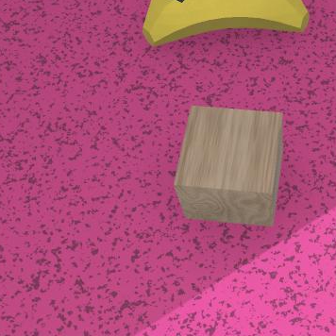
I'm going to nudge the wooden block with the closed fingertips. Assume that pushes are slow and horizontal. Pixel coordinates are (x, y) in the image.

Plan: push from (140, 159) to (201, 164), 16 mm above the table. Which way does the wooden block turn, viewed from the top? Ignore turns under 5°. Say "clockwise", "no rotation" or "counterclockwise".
no rotation
